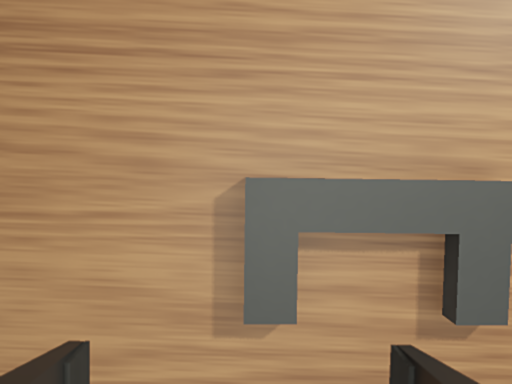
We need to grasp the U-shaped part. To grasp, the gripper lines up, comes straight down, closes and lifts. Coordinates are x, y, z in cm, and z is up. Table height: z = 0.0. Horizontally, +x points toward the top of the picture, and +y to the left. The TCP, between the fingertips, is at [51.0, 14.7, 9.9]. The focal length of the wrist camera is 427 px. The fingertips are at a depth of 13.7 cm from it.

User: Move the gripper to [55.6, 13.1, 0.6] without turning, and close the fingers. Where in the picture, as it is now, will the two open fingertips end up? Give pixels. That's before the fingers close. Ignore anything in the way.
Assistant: [181, 197] and [361, 201]

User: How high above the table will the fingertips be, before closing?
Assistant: 0.6 cm

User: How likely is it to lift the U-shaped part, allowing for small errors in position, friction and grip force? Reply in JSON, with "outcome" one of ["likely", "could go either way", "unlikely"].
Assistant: {"outcome": "unlikely"}
